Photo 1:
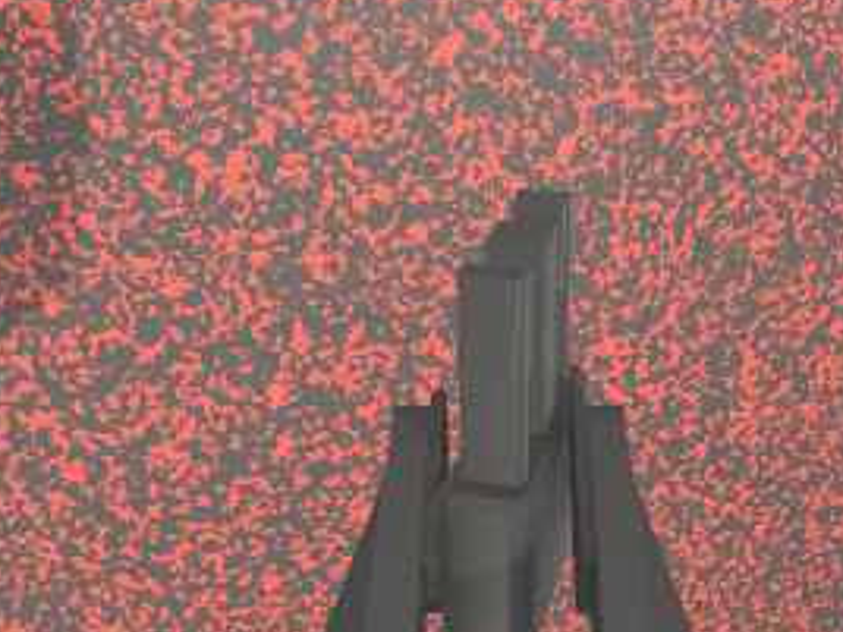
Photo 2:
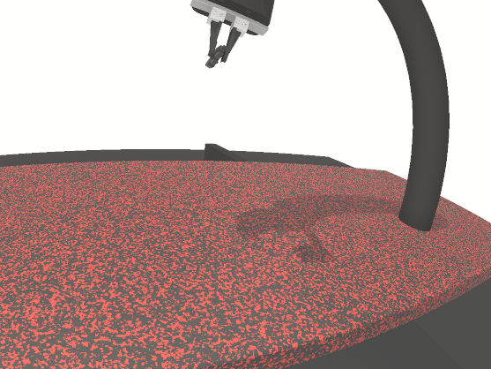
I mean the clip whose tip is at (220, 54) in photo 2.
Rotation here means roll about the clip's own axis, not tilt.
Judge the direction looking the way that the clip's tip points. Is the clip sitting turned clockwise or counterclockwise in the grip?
counterclockwise
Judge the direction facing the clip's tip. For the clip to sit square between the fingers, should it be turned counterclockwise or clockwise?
counterclockwise
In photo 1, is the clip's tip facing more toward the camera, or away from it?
toward
